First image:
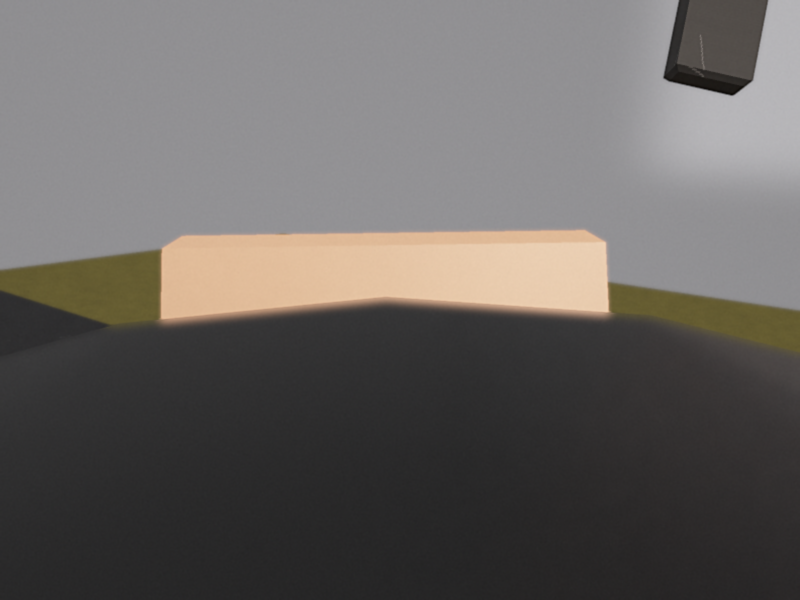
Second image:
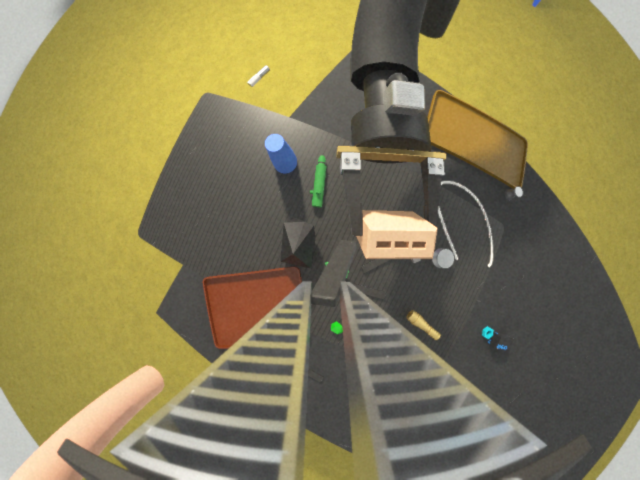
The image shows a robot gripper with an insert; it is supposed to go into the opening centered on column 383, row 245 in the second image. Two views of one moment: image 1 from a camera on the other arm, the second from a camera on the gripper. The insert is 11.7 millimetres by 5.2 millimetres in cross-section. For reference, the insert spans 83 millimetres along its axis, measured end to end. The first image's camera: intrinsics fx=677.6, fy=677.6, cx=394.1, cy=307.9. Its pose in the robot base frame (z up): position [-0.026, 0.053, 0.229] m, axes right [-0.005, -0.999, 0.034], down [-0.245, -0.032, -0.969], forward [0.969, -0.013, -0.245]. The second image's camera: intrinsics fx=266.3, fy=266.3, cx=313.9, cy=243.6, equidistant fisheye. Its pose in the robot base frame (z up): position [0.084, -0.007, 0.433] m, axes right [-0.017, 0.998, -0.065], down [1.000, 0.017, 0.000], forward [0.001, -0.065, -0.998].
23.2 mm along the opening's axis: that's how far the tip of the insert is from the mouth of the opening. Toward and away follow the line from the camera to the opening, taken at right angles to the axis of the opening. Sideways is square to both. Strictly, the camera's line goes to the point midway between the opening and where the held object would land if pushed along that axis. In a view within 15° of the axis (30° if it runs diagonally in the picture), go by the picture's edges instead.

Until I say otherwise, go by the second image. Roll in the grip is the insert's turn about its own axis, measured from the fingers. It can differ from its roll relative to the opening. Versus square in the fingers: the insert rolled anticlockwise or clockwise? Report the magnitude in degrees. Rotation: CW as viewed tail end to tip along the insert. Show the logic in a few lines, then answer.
Across its tip, its midline runs from (341, 242) to (355, 244)
Square in the fingers, that would run from (341, 242) to (355, 244)
So it's rolled about 0°
Answer: 0°
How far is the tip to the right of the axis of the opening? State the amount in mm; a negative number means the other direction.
-24.0
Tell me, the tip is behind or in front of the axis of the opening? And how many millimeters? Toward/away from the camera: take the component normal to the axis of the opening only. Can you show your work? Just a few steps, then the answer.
The second image: tip at (348, 243), opening at (383, 245)
The first image: tip at (706, 84), opening at (489, 246)
Let g be the gap along the axis, d the offset away from the second image's camera, and s the offset to the right in the second image
s ≈ -24.0 mm
In the second image it looks -15.4 mm out along the axis: 0.4 g + 0.91 d + 0.12 s = -15.4
In the first image it looks 23.6 mm out along the axis: 0.99 g - 0.13 d + 0.11 s = 23.6
Solving: g = 23.4 mm, d = -24.0 mm
Answer: 24.0 mm in front
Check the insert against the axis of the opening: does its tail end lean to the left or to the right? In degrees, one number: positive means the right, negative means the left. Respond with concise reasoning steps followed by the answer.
Tip at (348, 243)
50 mm back along its center line: (336, 271)
If it were straight, that would be at (357, 272)
The difference has a component of 18.7 px to the left
At about 1.78 px/mm, that's 18.7 / 1.78 = 10.5 mm
Its tail end leans asin(10.5 / 50) = 12° that way, so its tip points to the right
Answer: -12
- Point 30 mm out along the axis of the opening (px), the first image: (484, 70)
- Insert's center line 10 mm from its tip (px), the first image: (717, 23)
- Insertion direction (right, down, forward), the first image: [0.02, 1.00, -0.09]
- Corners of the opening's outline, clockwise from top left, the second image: (376, 241), (391, 241), (390, 248), (376, 248)
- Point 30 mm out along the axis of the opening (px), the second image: (392, 258)
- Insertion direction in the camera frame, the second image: [0.02, -0.33, 0.94]
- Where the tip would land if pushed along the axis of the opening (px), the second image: (345, 234)
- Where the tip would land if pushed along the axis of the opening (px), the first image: (714, 232)
